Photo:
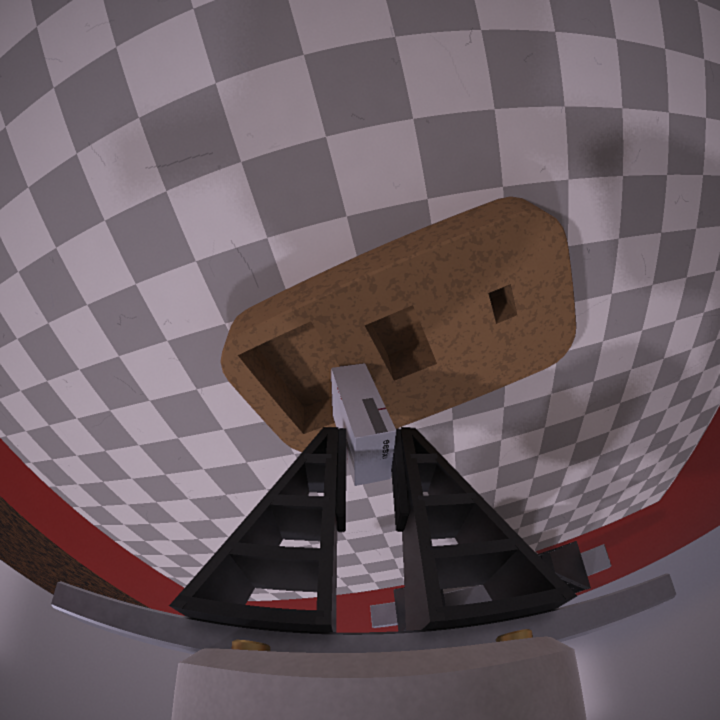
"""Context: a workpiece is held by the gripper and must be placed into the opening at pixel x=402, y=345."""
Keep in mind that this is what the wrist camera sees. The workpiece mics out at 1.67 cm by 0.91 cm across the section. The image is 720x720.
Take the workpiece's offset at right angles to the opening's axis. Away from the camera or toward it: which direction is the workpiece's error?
Away from the camera.
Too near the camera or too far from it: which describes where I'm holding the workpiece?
Too far from it.
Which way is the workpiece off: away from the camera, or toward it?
away
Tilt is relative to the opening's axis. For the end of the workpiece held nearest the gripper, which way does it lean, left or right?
right
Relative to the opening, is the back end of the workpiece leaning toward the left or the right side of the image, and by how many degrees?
Toward the right side, 10 degrees
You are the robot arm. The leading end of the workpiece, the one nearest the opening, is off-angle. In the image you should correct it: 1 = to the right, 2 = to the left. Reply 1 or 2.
1
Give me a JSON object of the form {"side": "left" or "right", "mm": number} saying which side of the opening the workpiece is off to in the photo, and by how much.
{"side": "left", "mm": 16.6}
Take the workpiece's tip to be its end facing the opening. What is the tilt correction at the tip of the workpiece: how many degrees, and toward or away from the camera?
2° toward the camera
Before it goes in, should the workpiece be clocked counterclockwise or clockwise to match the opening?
counterclockwise
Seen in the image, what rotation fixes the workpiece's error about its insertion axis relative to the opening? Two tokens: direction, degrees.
anticlockwise 26
